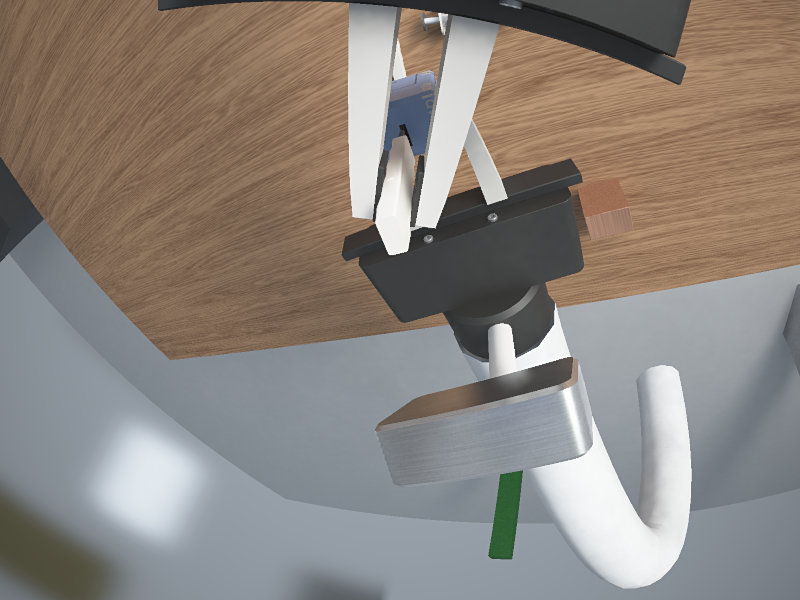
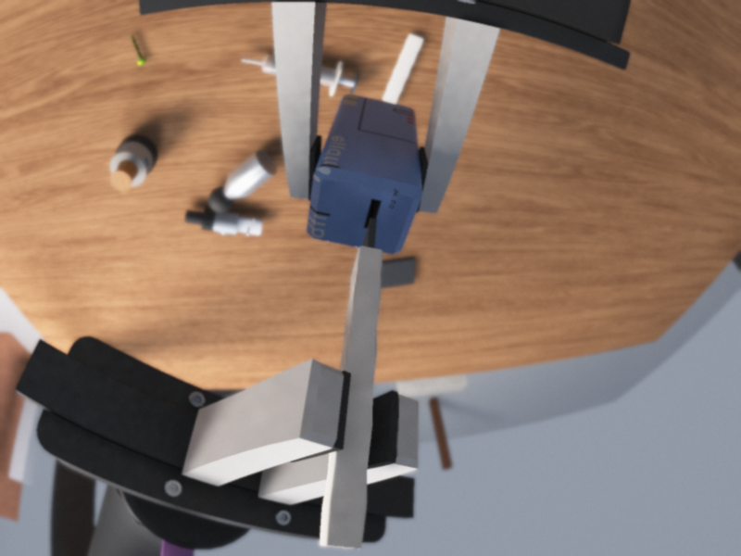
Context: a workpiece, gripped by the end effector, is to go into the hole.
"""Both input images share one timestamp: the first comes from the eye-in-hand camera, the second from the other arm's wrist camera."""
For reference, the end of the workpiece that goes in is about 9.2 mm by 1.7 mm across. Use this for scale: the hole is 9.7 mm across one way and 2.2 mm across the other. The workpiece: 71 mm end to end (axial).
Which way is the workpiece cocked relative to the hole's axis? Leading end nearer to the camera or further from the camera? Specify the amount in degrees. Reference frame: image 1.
0°
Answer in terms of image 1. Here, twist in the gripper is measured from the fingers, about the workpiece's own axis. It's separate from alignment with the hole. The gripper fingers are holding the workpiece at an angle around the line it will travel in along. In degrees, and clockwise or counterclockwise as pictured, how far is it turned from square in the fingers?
26 degrees, counterclockwise
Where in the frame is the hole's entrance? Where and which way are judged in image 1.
(405, 135)
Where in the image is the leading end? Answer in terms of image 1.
(405, 140)
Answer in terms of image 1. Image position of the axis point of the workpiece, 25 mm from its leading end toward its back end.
(402, 163)
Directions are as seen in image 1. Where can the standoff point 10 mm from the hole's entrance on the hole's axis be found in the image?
(404, 143)
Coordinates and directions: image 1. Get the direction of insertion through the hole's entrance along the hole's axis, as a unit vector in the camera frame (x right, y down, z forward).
[0.06, -0.66, 0.75]
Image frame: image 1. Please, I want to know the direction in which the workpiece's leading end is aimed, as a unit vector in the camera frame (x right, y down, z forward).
[0.06, -0.66, 0.75]
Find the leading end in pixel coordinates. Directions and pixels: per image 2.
(369, 231)
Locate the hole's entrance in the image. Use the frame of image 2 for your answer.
(372, 214)
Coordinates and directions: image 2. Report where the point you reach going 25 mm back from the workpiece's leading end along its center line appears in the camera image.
(361, 310)
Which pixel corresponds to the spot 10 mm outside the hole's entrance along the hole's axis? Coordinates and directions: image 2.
(369, 239)
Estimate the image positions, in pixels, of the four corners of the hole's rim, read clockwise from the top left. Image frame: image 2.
(372, 199), (380, 201), (372, 228), (364, 227)
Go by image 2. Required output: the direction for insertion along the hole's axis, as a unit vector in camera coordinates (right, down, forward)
[0.06, -0.74, 0.67]
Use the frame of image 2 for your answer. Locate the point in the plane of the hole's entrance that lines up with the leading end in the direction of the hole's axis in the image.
(371, 214)
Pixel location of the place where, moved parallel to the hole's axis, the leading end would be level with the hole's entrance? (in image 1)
(406, 135)
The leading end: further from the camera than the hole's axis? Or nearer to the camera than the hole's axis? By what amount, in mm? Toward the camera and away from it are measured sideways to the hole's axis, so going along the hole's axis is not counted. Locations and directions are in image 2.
0.1 mm further
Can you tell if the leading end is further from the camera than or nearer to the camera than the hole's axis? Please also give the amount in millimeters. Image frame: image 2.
0.1 mm further
